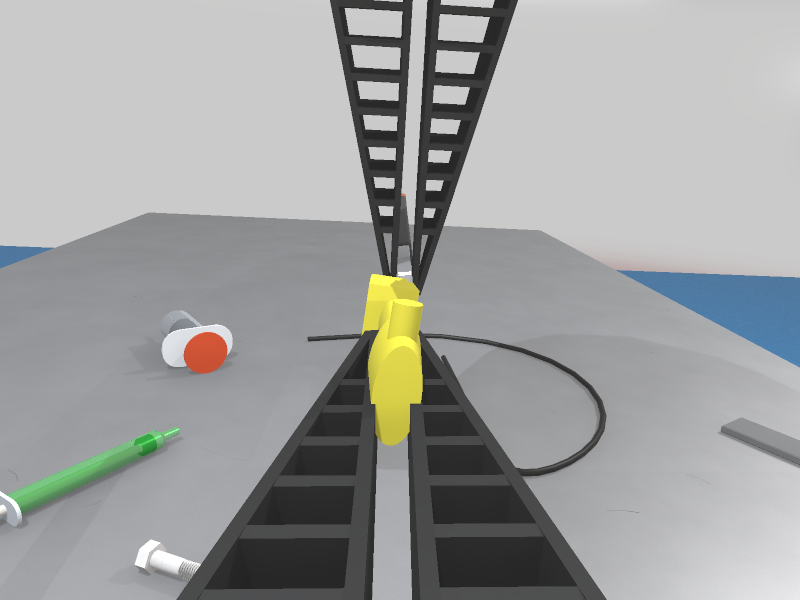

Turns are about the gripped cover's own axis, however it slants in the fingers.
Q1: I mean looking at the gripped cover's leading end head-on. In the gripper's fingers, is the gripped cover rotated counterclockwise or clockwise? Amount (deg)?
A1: counterclockwise, 9 deg

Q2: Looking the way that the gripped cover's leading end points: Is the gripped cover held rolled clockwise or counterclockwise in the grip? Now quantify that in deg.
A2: clockwise, 9 deg

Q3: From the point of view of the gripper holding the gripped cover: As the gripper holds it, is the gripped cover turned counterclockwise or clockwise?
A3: clockwise
